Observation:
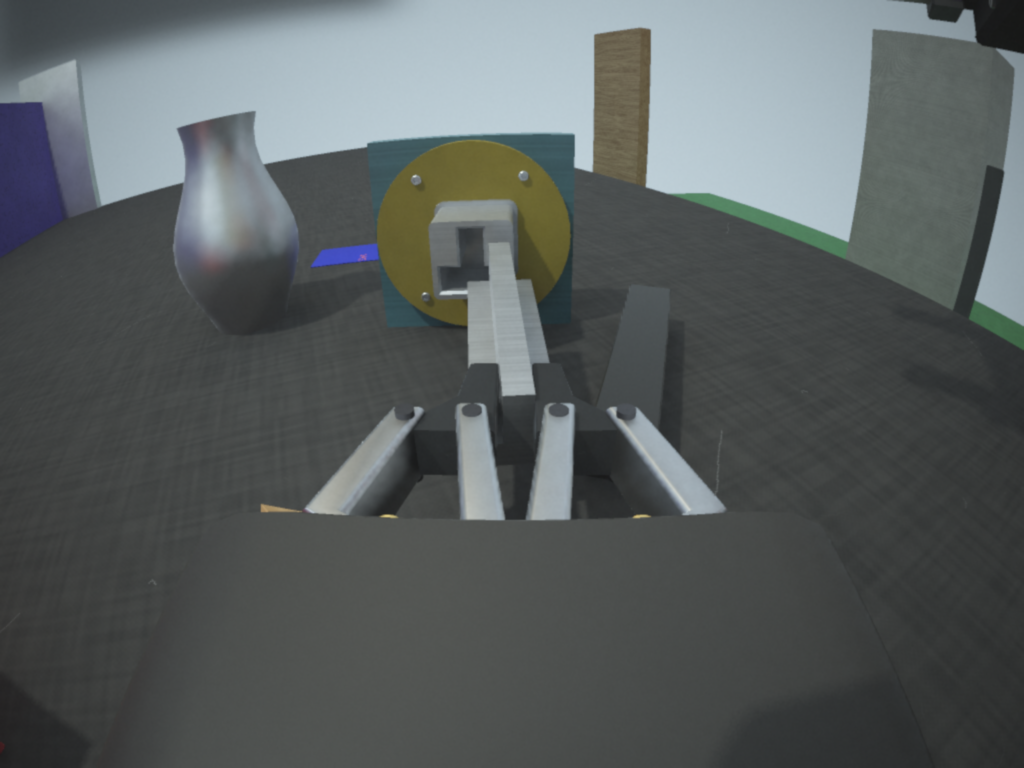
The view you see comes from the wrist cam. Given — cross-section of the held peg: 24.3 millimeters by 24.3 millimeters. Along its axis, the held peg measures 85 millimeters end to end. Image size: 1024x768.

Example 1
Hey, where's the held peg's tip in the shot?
(499, 271)
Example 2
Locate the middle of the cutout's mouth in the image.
(471, 260)
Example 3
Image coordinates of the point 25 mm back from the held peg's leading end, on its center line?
(503, 305)
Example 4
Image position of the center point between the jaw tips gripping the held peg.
(515, 384)
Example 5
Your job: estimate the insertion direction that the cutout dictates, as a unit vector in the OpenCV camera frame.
[0.00, -0.52, 0.85]
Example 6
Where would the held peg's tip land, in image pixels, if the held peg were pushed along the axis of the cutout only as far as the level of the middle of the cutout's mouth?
(499, 263)
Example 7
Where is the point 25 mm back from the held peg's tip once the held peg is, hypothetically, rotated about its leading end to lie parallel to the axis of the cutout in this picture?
(497, 296)
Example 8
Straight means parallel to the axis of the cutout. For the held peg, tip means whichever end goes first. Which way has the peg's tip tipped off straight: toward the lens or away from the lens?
Toward the lens, by 7°.
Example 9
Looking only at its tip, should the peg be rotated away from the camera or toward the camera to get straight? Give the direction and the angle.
Away from the camera, 7°
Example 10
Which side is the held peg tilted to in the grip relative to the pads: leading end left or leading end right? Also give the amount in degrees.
5° left
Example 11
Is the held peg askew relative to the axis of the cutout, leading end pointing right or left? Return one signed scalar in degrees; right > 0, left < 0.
-6
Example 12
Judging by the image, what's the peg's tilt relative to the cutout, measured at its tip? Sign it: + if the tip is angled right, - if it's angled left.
-6°
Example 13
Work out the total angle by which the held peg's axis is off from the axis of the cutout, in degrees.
9
